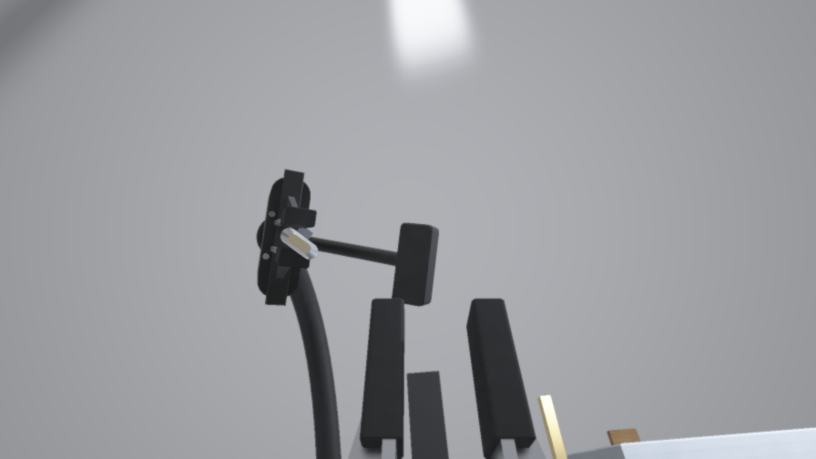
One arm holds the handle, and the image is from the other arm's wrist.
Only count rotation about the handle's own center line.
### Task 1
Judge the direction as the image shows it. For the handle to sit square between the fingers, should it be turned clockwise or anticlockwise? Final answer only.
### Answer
anticlockwise
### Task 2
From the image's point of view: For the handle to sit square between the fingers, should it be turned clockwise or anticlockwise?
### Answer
anticlockwise
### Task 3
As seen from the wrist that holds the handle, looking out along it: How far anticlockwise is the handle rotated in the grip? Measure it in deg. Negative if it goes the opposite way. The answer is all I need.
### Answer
30.4
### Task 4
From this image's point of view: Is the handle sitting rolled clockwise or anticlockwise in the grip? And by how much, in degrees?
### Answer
30.4 degrees clockwise
